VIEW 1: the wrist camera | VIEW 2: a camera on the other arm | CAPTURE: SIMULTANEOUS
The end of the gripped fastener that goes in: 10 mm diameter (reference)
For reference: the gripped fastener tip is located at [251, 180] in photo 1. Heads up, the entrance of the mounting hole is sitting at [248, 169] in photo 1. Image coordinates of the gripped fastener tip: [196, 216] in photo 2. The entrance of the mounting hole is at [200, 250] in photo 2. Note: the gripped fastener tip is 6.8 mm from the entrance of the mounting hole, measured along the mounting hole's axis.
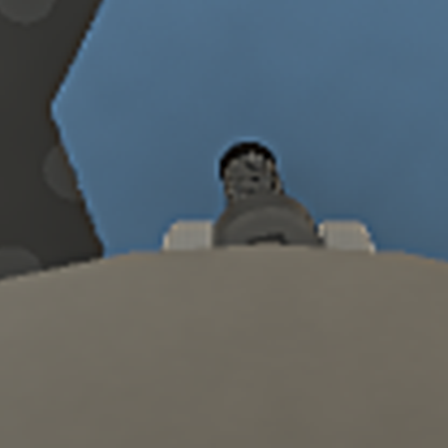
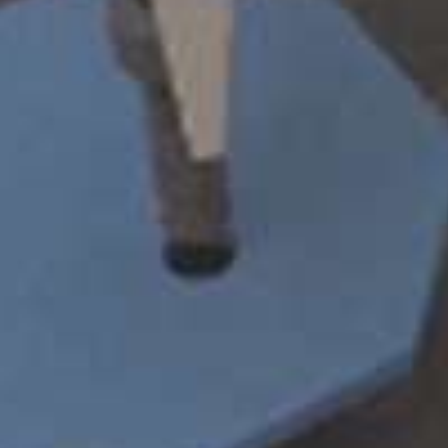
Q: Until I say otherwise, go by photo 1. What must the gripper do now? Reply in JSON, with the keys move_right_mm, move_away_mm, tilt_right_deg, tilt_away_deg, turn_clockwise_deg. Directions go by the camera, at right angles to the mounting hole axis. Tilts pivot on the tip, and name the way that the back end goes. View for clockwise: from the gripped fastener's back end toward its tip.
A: {"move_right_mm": -0.1, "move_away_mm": -0.1, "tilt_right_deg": 0, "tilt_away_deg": 0, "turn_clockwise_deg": 0}
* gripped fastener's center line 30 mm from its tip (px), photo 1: [263, 234]
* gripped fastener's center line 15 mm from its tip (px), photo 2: [186, 140]
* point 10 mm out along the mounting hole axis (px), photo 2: [193, 201]
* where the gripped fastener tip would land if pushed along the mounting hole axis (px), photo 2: [200, 249]
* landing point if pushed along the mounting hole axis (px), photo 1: [248, 169]

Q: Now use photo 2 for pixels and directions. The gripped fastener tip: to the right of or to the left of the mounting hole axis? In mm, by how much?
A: 0 mm
